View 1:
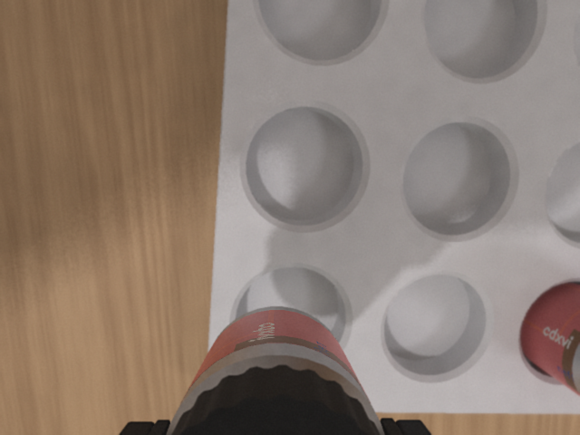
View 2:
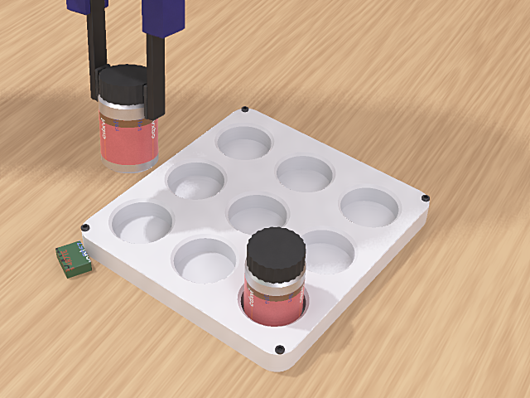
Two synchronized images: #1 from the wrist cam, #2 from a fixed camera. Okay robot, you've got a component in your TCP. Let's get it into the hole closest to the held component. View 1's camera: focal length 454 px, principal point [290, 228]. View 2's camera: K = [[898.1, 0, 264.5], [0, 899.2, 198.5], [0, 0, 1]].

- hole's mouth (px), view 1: [292, 323]
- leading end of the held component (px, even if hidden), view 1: [276, 375]
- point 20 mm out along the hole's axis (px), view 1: [300, 348]
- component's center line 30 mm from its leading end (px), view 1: [275, 429]
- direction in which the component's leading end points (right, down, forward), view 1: [-0.03, -0.01, 1.00]
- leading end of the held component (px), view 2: [130, 161]
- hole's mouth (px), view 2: [142, 220]
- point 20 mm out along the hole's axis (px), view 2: [140, 197]
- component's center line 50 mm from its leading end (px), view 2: [127, 87]
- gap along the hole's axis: 42.6 mm
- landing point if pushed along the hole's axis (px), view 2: [134, 211]
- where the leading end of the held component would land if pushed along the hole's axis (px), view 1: [264, 313]
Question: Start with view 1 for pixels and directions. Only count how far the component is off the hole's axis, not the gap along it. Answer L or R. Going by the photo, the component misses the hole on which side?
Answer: L
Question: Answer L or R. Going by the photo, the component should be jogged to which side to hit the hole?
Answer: R
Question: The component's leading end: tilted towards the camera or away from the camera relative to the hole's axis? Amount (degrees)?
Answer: away, 11 degrees
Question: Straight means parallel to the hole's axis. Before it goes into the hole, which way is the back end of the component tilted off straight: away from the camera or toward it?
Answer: The back end is tilted 11° toward the camera.
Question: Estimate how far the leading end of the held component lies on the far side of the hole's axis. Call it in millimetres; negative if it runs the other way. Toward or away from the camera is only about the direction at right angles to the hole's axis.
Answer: -6.1
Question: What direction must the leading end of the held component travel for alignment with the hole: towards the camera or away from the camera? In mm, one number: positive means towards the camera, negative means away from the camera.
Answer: -6.1
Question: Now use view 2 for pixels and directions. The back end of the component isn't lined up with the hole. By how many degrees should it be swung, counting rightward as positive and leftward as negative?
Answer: -3°
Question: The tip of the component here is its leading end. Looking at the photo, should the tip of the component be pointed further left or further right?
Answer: It should be pointed further right.
